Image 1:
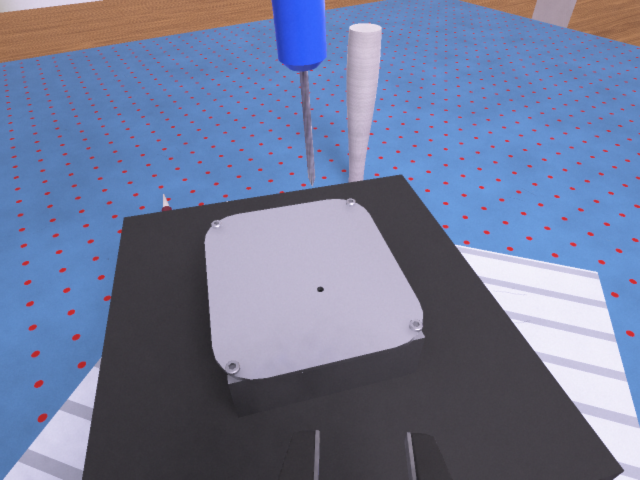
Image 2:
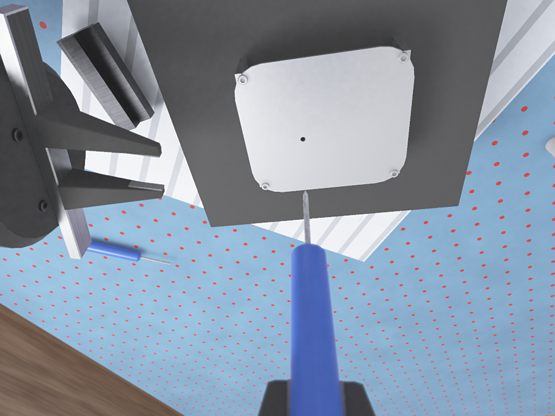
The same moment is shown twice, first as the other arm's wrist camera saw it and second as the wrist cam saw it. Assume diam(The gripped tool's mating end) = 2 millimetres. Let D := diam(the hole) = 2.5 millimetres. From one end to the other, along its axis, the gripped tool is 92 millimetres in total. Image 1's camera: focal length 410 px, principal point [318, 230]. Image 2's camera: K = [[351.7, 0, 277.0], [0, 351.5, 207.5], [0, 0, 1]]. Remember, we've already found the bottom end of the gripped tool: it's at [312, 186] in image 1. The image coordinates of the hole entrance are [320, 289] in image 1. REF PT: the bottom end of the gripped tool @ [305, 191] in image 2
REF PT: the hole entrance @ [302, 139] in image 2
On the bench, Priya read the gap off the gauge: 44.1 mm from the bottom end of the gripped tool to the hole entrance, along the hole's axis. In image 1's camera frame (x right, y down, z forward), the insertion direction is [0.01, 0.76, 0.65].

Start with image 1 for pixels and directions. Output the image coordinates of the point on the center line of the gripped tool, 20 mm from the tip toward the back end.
[307, 120]
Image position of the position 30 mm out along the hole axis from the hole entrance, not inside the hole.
[319, 223]
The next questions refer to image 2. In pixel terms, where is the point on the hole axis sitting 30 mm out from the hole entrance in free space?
[304, 174]
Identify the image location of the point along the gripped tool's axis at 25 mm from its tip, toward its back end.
[307, 234]
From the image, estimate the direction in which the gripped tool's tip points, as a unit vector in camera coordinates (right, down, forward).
[0.03, -0.61, 0.79]
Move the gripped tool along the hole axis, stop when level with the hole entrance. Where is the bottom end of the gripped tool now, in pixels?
[302, 135]
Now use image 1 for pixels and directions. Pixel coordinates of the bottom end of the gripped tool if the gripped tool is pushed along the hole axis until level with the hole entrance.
[314, 290]
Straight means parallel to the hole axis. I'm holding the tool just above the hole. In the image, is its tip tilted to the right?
Yes
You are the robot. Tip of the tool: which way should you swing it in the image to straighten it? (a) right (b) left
b
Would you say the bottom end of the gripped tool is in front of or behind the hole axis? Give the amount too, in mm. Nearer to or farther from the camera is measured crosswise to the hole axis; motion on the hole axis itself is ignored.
0.3 mm in front
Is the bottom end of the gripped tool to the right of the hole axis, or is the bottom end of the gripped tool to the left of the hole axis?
left
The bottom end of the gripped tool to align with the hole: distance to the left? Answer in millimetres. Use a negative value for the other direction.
-2.0
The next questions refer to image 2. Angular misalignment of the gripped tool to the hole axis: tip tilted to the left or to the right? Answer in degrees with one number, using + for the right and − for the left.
-0.2
